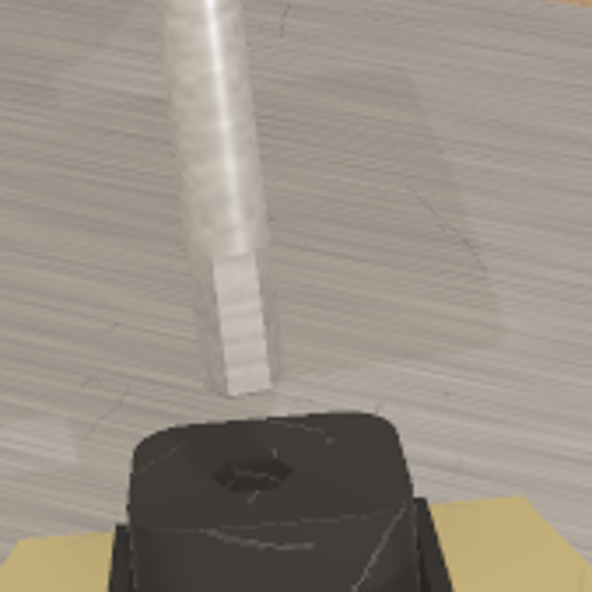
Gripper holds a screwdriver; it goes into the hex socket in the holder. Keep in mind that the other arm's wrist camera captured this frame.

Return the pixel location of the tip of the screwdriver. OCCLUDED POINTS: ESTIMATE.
[245, 384]
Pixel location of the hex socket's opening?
[252, 473]
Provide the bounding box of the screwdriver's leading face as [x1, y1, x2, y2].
[205, 368, 284, 400]
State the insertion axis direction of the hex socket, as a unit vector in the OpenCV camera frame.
[0.08, 0.99, 0.08]
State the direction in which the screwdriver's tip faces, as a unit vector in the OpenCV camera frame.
[0.12, 0.99, 0.07]
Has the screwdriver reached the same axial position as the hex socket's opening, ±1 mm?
No
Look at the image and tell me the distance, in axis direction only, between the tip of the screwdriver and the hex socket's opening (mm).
8 mm
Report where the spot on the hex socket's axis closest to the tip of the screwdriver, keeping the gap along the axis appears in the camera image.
[243, 363]
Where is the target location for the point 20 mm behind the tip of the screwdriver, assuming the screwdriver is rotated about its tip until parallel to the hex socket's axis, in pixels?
[220, 99]
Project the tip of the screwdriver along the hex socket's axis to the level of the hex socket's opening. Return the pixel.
[254, 498]
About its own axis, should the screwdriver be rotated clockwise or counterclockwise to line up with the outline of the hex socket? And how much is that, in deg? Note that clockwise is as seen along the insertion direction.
Clockwise, 8 degrees
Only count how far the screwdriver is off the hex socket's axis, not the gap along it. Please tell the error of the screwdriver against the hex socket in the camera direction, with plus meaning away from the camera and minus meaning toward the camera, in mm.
-4 mm
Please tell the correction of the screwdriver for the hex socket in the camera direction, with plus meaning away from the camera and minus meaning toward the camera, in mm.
+4 mm
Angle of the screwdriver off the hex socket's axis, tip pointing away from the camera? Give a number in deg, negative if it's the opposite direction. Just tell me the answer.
-1
